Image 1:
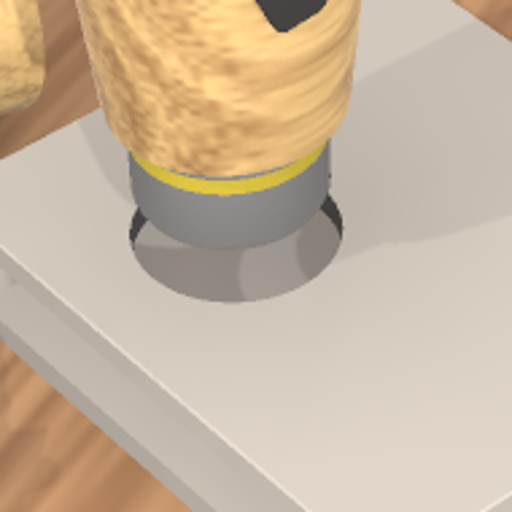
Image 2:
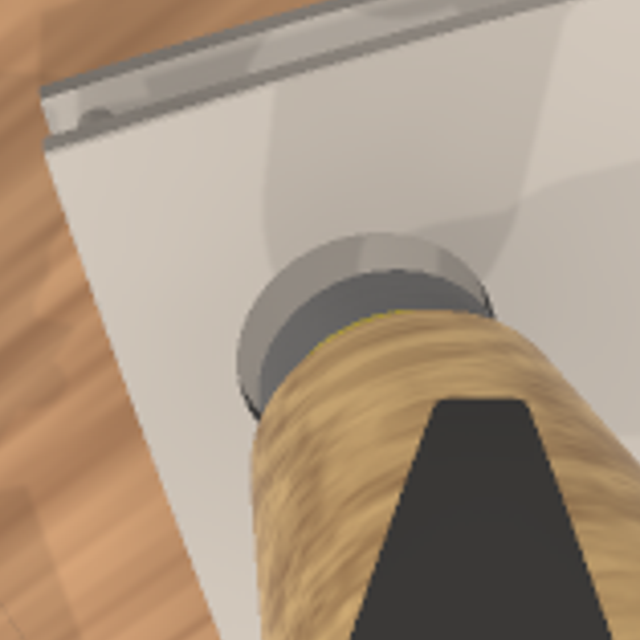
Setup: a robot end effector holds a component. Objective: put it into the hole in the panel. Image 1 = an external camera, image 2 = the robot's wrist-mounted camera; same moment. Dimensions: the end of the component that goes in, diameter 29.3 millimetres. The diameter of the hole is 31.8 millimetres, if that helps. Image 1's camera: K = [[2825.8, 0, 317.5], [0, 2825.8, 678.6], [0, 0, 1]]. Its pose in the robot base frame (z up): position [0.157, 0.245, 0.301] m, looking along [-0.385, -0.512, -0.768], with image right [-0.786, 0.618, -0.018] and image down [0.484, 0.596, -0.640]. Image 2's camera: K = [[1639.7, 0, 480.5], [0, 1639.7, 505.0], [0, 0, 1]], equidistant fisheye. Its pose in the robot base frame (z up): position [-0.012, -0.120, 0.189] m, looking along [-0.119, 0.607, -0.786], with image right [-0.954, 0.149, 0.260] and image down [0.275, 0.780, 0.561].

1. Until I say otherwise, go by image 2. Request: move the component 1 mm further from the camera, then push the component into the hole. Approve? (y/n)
Yes. It's already straight, so go ahead.
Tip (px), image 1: (231, 186)
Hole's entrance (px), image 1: (236, 230)
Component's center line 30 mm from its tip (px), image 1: (221, 19)
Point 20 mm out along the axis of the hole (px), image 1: (230, 123)
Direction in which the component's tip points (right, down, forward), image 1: [0.02, 0.64, 0.77]
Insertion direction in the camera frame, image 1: [0.02, 0.64, 0.77]
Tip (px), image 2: (381, 377)
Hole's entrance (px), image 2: (368, 352)
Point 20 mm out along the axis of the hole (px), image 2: (405, 441)
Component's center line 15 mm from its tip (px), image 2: (410, 447)
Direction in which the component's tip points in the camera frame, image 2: [-0.26, -0.56, 0.79]
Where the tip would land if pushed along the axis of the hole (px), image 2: (368, 345)
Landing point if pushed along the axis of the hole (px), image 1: (233, 226)
